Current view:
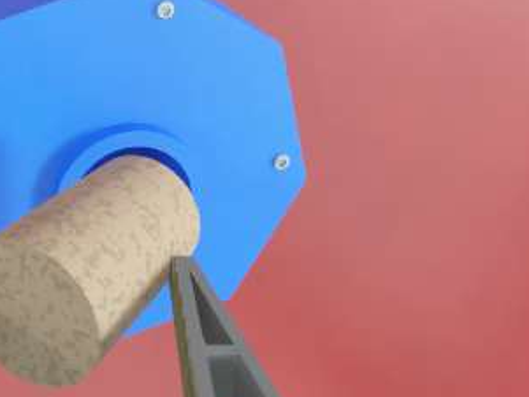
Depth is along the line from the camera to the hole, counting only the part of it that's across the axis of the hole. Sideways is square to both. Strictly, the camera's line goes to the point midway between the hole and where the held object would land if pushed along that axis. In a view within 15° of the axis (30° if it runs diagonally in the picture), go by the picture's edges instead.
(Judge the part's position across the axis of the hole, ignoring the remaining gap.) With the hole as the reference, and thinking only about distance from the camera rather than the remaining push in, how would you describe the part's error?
Closer to the camera than the target

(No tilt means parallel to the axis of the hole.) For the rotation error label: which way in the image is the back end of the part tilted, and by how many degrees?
Left, 38°

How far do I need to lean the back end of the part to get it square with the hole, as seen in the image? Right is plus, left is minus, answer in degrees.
38°
